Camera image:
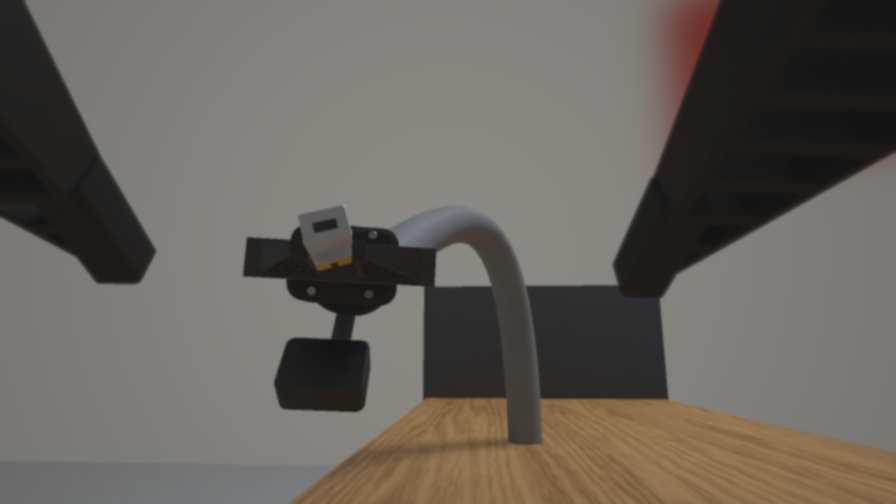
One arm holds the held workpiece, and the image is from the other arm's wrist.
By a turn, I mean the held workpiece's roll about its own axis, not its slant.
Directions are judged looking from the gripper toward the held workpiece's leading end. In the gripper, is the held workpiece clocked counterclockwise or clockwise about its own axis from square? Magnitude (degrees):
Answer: Clockwise, 18 degrees
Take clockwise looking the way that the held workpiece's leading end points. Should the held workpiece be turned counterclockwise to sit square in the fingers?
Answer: Yes
